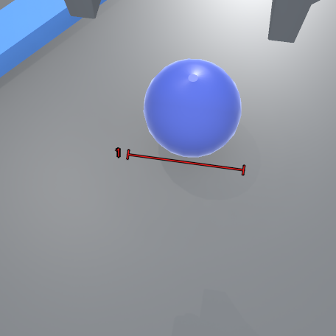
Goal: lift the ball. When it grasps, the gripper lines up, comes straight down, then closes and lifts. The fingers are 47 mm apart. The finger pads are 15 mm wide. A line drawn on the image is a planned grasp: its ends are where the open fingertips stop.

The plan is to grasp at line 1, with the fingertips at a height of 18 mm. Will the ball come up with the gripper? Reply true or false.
false
